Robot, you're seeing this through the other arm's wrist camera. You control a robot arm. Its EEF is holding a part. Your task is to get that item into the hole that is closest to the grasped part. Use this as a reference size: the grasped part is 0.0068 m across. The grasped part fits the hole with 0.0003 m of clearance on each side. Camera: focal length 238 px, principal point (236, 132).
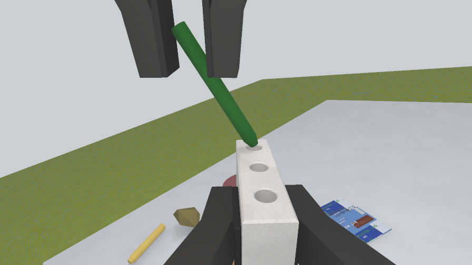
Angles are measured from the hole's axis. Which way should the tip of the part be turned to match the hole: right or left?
Left
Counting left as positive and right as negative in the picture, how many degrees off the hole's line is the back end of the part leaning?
32°
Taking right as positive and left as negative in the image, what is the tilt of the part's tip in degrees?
32°
